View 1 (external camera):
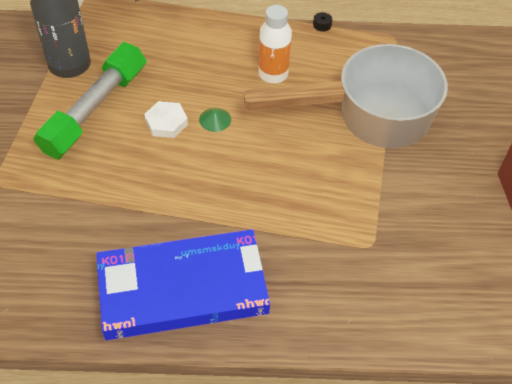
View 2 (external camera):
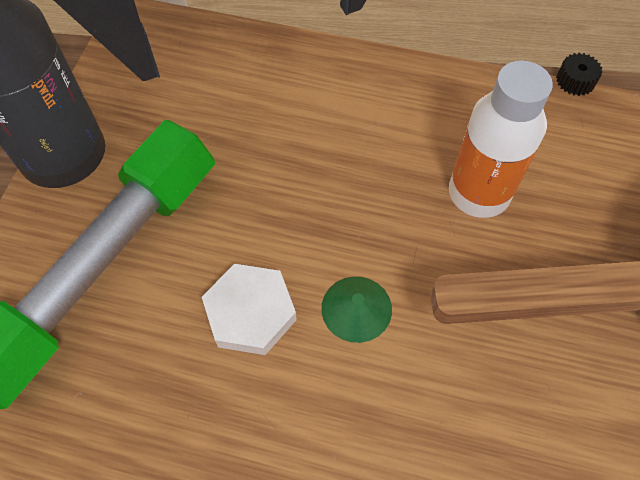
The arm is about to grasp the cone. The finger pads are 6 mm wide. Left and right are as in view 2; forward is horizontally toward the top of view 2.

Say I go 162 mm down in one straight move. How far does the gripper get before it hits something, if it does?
All the way
